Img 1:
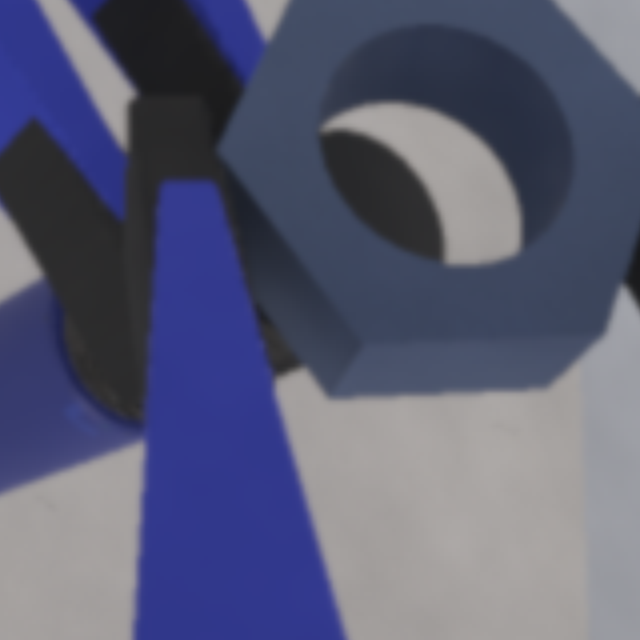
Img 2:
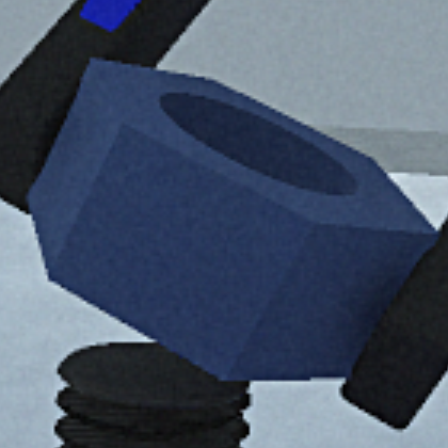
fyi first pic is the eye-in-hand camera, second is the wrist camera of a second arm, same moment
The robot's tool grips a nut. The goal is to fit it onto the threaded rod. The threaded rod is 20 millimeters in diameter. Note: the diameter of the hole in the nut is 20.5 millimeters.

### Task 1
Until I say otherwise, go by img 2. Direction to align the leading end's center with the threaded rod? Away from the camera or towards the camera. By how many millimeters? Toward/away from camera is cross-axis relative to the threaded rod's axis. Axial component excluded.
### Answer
0.8 mm towards

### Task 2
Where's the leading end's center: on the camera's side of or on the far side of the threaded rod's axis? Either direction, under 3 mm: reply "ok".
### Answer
ok

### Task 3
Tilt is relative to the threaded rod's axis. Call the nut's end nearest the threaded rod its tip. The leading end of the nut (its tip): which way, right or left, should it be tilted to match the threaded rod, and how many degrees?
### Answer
Right, 22.5°

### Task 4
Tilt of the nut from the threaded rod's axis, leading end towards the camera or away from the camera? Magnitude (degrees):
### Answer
9.2 degrees away

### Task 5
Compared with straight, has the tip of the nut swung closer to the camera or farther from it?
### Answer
farther

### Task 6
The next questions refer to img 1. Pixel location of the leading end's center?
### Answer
(403, 211)

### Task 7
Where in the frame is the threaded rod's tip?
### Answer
(365, 224)

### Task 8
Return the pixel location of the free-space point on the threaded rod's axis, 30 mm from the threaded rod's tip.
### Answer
(580, 120)

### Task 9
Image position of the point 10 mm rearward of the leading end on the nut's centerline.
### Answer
(427, 170)

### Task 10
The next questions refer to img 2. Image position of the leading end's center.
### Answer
(179, 286)

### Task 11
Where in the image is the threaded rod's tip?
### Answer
(153, 366)

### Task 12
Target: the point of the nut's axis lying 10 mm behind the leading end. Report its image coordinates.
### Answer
(224, 203)

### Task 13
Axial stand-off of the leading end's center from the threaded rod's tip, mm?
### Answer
8.4 mm

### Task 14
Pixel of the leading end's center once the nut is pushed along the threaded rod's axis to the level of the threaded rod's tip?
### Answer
(175, 365)

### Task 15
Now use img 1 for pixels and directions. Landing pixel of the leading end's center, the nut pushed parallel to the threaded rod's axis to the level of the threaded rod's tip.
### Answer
(350, 237)
